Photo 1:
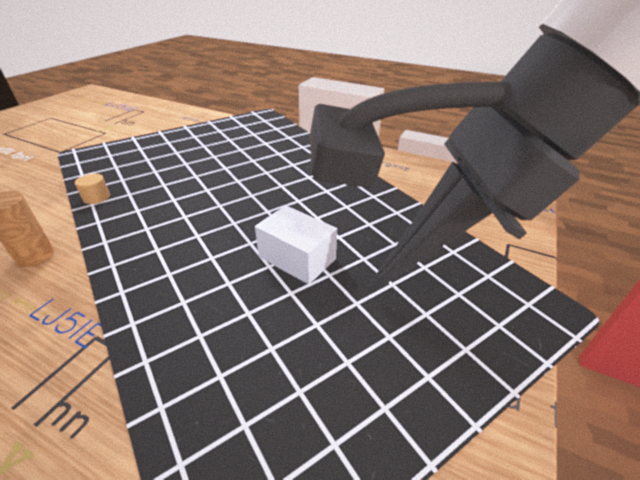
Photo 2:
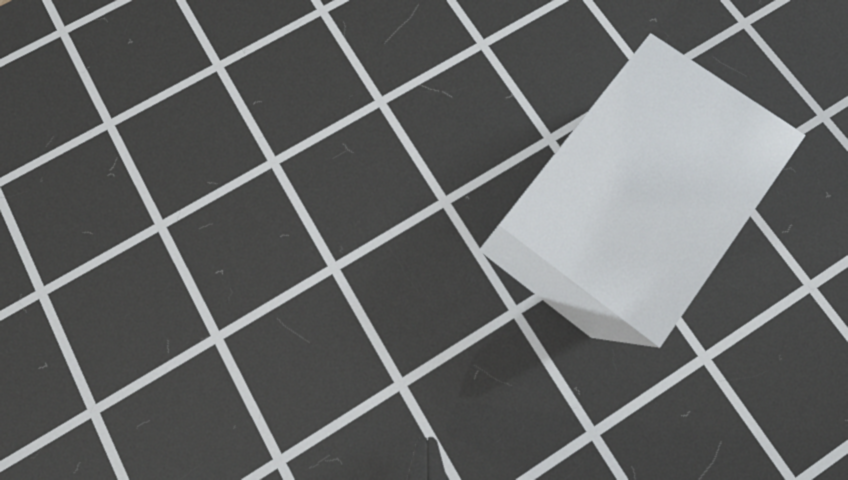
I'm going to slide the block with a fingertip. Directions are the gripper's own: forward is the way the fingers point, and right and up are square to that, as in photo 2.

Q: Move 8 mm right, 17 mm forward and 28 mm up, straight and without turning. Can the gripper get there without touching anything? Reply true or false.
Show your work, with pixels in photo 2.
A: Path of the gripper's tip: (427, 445) to (456, 320)
Height above the table: 11 mm to 11 mm
Nothing is in the way.
Answer: true
